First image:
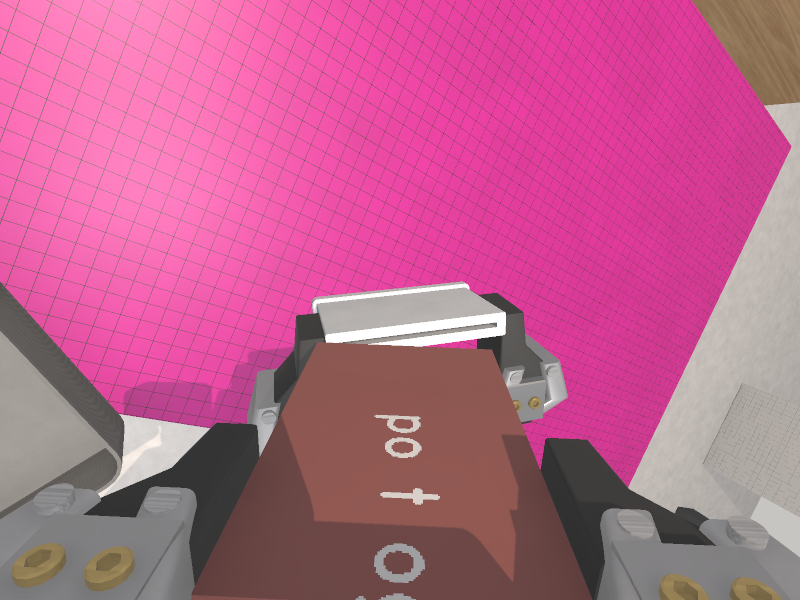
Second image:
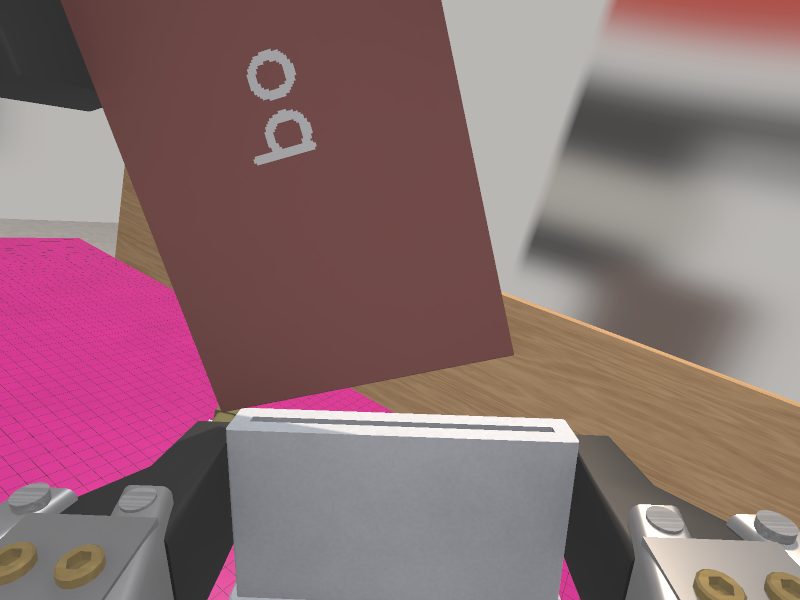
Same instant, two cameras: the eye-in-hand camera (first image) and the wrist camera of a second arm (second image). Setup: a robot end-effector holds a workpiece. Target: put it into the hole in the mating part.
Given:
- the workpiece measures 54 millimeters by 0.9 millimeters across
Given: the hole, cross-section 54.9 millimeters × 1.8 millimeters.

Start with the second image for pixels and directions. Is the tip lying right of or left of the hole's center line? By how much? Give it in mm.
left, 7.5 mm
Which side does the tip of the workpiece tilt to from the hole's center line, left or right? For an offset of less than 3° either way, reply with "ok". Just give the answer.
right
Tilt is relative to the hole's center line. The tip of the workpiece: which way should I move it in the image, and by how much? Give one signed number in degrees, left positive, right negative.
16.0°
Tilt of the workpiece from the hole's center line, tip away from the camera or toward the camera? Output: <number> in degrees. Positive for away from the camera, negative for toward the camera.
+0.5
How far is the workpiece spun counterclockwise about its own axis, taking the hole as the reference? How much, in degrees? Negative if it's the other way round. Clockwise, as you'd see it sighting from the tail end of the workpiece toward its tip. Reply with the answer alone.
-4.2
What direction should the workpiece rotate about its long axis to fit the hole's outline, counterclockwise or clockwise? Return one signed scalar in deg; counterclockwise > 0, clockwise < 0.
+4.2
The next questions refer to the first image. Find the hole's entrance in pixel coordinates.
(420, 334)
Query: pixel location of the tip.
(404, 346)
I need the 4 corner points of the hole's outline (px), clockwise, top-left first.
(338, 342), (495, 322), (495, 327), (338, 348)
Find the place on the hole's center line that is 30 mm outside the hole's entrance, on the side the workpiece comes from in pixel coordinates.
(452, 372)
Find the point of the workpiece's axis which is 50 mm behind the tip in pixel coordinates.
(400, 444)
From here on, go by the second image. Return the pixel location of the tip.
(361, 384)
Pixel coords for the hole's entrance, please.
(402, 424)
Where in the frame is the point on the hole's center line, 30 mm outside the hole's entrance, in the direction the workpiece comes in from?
(407, 260)
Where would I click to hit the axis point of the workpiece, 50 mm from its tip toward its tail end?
(271, 88)
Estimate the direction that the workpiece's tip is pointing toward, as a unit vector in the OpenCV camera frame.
[0.25, 0.94, 0.25]
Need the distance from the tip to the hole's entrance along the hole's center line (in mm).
7.6 mm
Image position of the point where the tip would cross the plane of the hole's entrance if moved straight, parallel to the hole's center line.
(360, 423)
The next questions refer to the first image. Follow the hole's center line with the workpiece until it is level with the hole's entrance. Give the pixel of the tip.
(398, 338)
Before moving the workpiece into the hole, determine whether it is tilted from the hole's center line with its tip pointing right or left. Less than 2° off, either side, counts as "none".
right
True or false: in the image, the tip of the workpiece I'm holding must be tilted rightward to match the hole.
False
